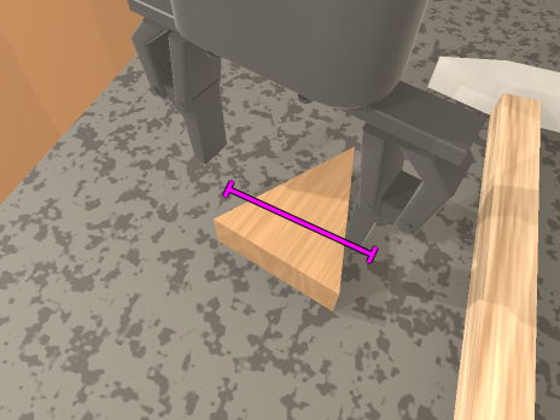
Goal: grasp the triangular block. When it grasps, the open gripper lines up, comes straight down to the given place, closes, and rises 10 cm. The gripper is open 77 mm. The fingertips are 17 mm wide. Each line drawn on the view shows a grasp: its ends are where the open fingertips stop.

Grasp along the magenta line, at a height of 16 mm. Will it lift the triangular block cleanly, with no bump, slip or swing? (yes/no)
yes
